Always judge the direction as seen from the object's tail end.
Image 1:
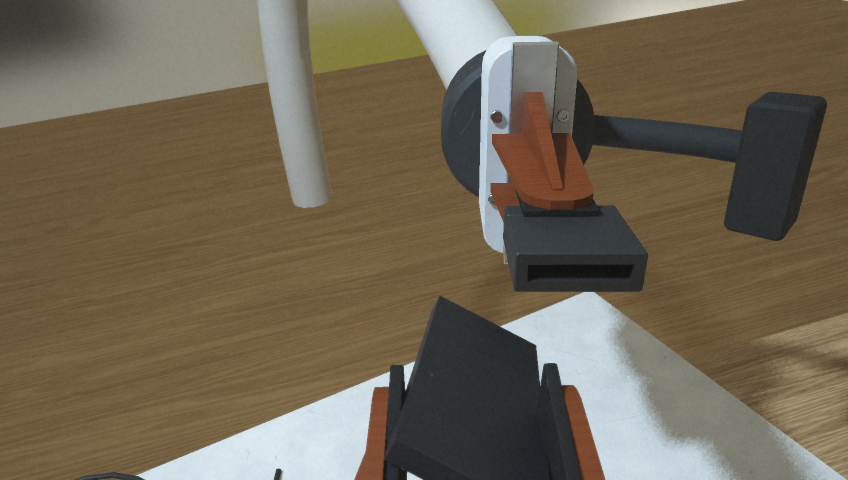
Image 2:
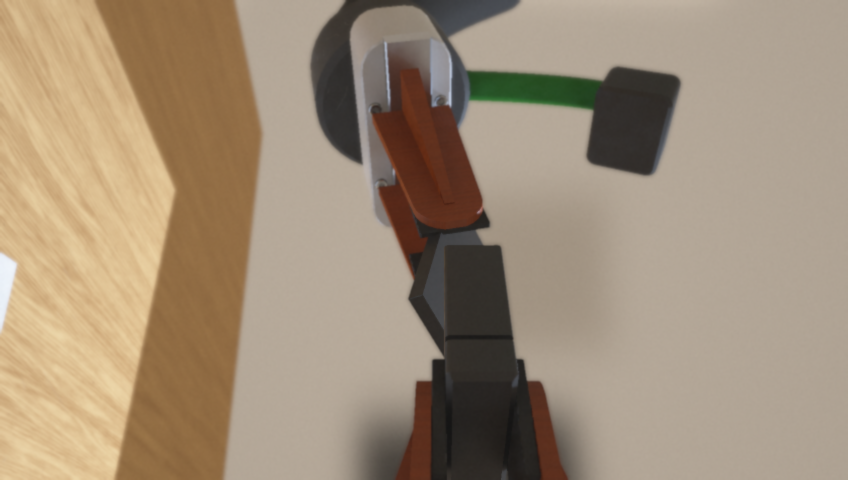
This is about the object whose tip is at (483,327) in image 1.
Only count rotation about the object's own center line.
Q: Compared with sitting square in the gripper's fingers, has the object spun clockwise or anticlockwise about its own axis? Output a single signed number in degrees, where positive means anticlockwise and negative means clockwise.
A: -27

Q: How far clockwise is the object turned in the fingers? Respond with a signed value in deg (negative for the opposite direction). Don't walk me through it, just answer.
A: 27
